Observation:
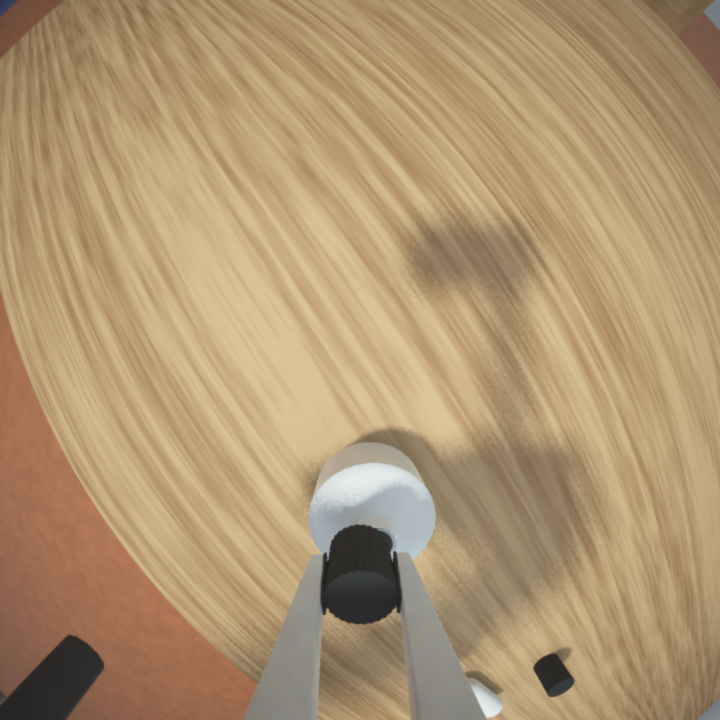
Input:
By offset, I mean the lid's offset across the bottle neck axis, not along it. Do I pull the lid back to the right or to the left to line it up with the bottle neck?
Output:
right
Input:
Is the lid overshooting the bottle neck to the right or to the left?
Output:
left
